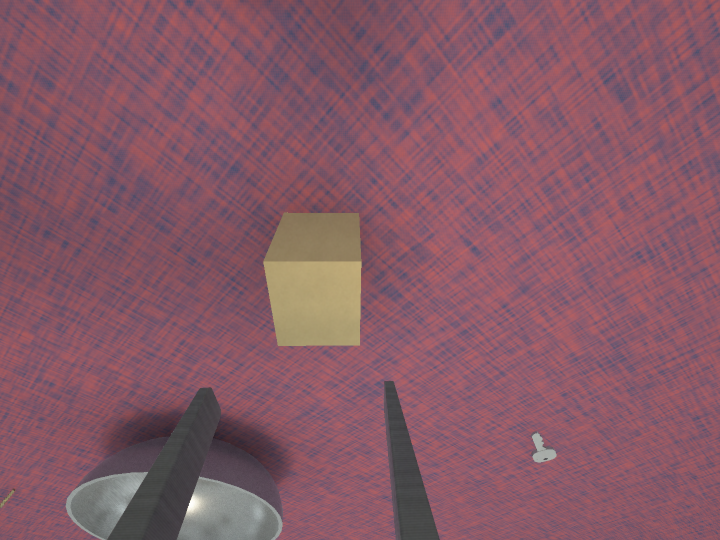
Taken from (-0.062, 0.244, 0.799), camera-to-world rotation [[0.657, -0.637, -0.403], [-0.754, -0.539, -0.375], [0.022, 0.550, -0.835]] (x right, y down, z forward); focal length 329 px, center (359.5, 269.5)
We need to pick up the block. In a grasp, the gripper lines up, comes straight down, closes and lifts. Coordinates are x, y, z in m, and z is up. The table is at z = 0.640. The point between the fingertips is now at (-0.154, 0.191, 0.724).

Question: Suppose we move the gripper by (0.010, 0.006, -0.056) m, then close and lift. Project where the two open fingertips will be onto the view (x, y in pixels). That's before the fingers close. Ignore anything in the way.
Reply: (253, 283) and (379, 279)

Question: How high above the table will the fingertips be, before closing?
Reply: 0.028 m

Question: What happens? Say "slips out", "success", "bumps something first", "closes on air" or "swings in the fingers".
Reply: success

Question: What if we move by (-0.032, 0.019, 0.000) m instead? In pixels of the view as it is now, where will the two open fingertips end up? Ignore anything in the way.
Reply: (131, 420) and (290, 414)

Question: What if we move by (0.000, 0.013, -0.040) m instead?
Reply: (220, 309) and (355, 304)
